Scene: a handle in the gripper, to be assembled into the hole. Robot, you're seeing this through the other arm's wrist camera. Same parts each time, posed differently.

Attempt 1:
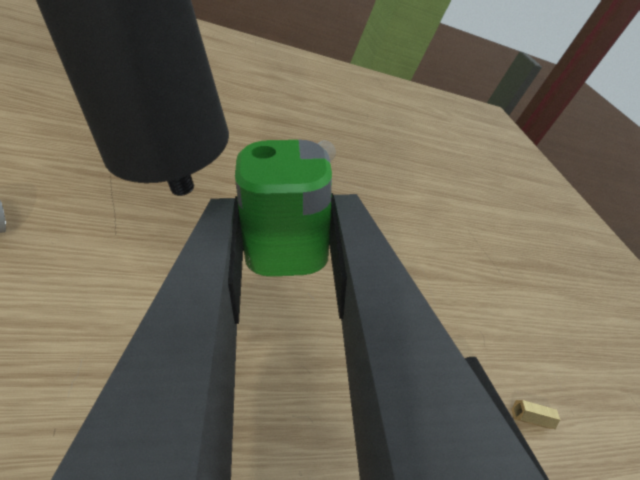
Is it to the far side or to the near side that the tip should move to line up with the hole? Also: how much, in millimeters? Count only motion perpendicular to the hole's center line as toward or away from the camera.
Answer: far side, 17 mm
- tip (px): [182, 188]
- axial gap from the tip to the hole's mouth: 2 mm

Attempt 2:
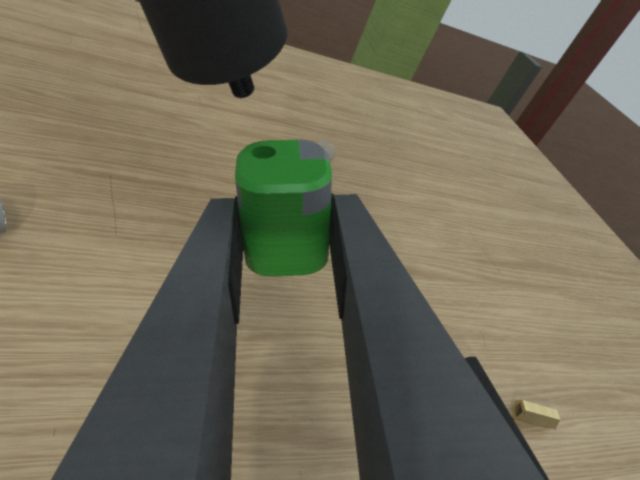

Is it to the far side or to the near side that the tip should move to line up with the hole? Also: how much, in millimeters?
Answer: far side, 3 mm
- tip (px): [243, 90]
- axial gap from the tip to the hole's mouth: 20 mm

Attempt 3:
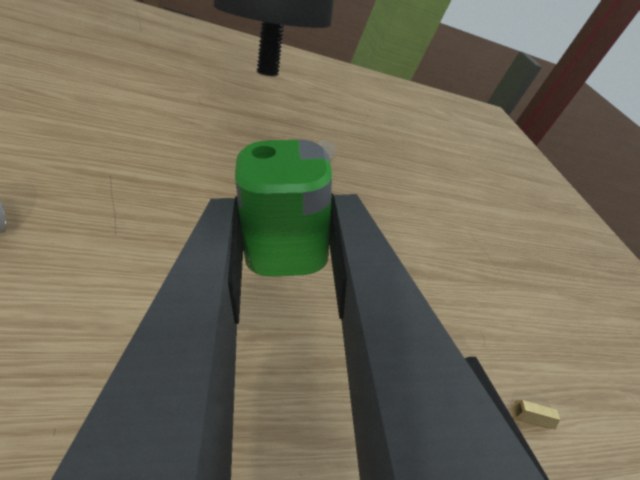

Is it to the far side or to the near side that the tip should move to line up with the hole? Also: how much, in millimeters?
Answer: near side, 2 mm
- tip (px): [267, 73]
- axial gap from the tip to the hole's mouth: 22 mm

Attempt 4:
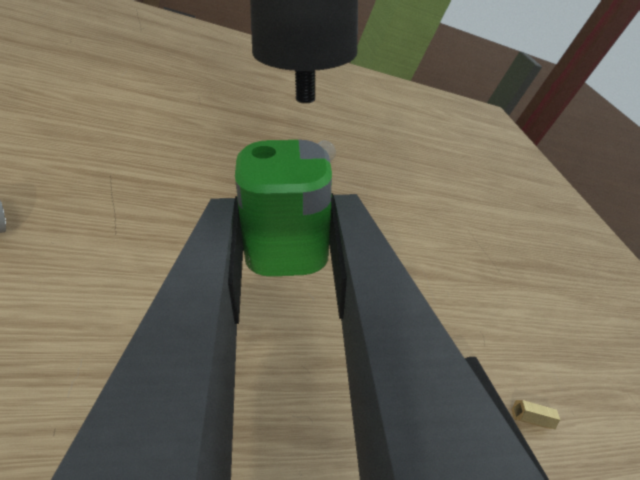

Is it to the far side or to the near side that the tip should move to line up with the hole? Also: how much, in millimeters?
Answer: near side, 11 mm
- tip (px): [305, 99]
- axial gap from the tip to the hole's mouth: 10 mm
